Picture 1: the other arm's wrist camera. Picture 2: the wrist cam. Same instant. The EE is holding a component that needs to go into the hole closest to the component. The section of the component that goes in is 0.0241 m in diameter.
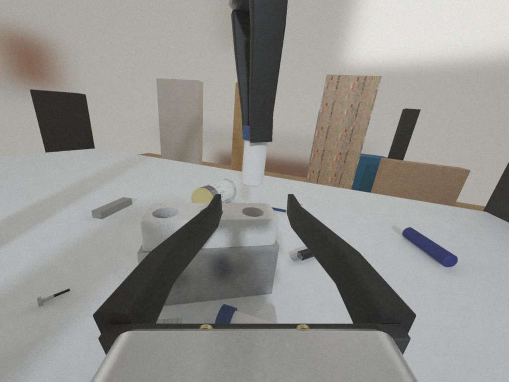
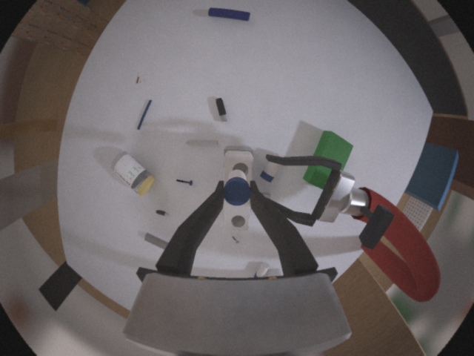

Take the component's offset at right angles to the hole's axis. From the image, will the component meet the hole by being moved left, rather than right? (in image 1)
No

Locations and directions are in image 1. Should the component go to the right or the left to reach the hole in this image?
The right

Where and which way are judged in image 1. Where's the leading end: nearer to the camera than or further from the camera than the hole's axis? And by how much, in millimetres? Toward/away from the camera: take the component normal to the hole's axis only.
further, 5 mm

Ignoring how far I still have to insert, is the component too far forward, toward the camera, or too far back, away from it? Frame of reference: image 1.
It's too far back.

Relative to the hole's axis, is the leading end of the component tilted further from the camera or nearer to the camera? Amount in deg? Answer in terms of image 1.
0°

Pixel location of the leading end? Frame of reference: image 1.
(252, 183)

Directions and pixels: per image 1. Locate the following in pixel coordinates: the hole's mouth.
(252, 211)

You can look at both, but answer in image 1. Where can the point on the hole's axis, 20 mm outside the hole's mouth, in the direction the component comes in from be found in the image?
(254, 195)

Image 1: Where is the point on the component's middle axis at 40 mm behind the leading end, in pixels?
(255, 146)

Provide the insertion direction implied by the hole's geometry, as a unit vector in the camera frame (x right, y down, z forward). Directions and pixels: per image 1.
[-0.09, 0.94, 0.32]

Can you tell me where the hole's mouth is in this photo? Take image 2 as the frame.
(240, 170)

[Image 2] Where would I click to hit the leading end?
(237, 177)

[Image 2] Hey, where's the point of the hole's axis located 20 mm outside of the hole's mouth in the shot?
(240, 173)

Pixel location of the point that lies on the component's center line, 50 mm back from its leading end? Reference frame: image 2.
(237, 190)

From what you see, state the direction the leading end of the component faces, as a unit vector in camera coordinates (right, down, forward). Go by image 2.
[0.00, -0.28, 0.96]

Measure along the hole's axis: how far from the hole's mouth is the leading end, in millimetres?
32 mm

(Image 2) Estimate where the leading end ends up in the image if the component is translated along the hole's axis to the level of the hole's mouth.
(237, 172)

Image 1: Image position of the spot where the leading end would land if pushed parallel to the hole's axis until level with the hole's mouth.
(249, 209)
